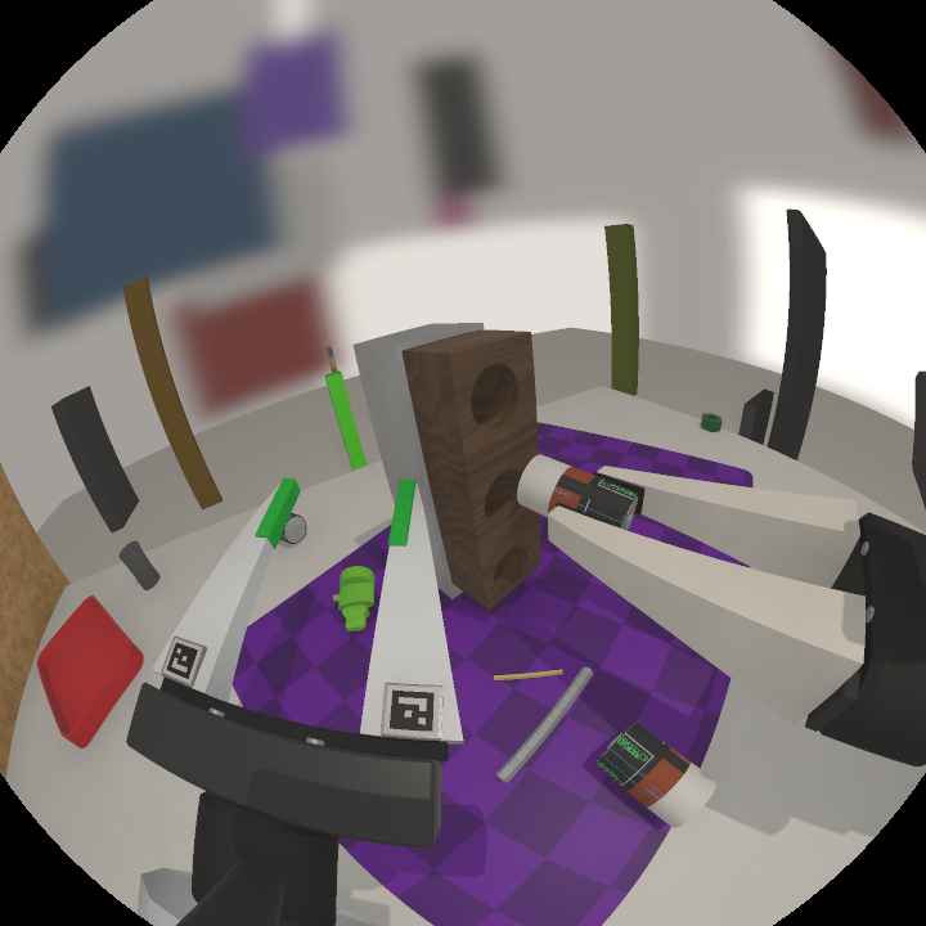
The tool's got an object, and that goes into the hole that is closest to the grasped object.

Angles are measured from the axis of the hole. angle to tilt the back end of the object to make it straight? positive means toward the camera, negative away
+9°

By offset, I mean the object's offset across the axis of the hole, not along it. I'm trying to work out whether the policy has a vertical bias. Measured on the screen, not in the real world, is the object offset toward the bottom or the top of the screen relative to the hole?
Top

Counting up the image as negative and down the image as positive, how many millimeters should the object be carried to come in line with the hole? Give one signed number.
+12.1 mm

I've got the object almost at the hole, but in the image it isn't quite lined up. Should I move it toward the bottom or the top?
bottom

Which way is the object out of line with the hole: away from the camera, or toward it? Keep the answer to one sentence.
It is out of line away from the camera.

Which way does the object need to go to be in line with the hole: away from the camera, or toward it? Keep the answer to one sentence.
It needs to go toward the camera.
